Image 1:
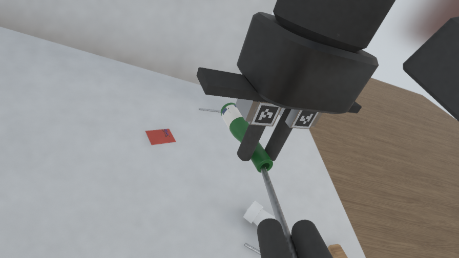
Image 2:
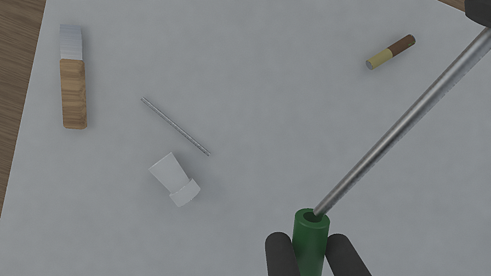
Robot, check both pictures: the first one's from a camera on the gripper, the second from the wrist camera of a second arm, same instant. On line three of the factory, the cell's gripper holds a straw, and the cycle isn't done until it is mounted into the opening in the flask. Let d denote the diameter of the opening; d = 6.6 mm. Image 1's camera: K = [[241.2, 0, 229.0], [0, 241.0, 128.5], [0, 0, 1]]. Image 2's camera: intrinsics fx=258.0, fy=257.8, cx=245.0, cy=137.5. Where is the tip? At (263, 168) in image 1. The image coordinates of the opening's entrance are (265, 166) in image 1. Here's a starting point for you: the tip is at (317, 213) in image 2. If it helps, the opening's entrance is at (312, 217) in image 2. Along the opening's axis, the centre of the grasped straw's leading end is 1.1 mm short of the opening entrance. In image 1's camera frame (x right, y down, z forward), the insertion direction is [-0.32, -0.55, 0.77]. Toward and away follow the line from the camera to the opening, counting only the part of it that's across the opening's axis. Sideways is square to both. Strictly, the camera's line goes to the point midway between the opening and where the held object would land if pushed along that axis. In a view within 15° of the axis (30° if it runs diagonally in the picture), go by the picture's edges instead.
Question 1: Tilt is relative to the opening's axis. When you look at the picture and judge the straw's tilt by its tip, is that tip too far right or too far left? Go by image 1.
The tip is too far right.
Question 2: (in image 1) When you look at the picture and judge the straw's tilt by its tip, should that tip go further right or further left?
The tip should go further left.
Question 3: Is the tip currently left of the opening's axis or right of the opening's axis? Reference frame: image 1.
left
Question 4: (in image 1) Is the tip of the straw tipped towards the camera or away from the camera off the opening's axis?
away
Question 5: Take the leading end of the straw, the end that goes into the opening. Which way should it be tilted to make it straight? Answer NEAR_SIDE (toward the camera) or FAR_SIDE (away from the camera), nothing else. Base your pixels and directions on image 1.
NEAR_SIDE
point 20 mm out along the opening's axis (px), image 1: (279, 187)
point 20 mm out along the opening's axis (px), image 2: (319, 165)
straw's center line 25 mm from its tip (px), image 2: (364, 165)
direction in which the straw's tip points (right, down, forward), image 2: [-0.43, 0.74, 0.51]
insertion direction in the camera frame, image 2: [-0.04, 0.96, 0.29]
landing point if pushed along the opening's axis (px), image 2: (317, 216)
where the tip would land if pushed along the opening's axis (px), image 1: (262, 167)
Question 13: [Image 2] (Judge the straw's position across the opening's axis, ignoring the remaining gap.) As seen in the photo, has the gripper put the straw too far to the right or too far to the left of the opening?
It has put it too far to the right.
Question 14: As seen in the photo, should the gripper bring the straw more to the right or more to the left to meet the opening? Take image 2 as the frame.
It should bring it more to the left.
